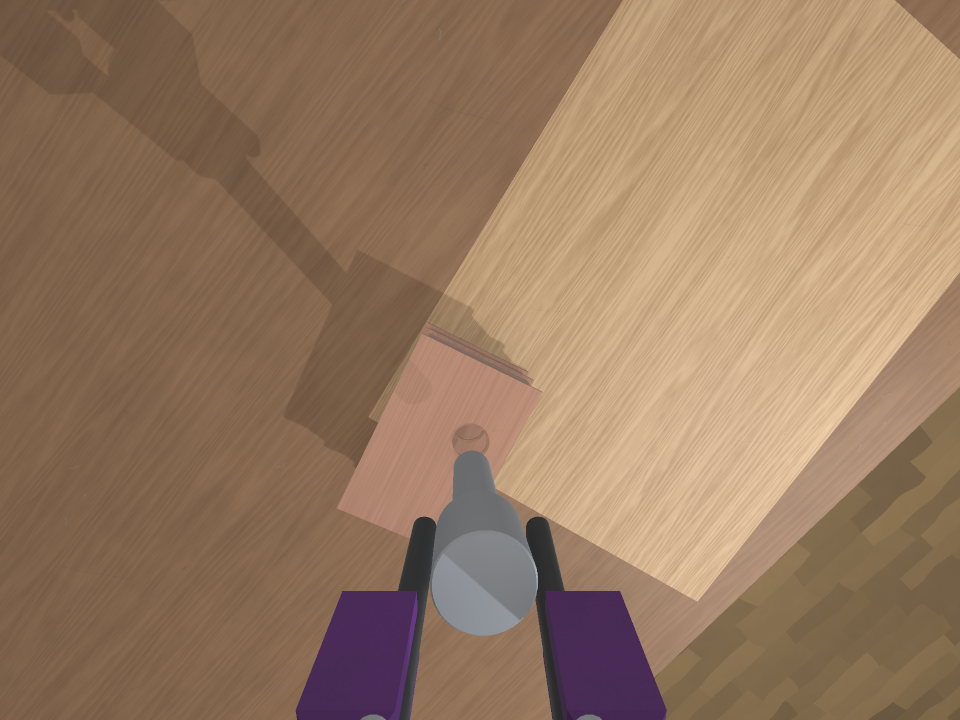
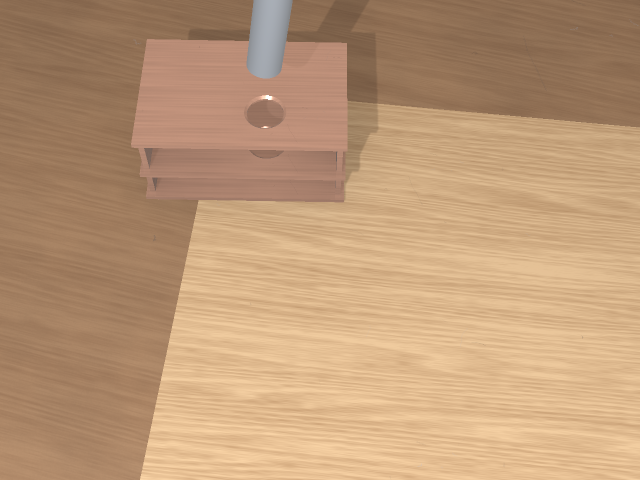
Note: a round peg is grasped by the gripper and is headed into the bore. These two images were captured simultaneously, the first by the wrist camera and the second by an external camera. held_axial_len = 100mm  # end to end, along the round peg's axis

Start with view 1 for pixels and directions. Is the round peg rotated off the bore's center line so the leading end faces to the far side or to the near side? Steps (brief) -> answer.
Leading end at [471, 468]
50 mm back along its center line: [476, 508]
If it were straight, that would be at [476, 529]
The difference has a component of 19.2 px to the near side
At about 2.51 px/mm, that's 19.2 / 2.51 = 7.6 mm
Its back end leans asin(7.6 / 50) = 9° that way, so its leading end points to the far side
=> Far side
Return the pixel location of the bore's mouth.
[469, 442]
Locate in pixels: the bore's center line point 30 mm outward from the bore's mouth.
[471, 466]
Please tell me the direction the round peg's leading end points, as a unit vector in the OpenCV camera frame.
[-0.05, -0.05, 1.00]
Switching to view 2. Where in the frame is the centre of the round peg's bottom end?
[264, 65]
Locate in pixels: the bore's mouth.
[265, 111]
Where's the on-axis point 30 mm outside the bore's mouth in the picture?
[262, 72]
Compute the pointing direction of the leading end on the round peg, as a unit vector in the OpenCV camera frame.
[-0.15, 0.56, 0.82]
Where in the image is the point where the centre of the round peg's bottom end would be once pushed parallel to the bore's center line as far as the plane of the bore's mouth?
[266, 111]
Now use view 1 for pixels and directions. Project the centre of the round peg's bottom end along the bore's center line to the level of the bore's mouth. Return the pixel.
[469, 440]
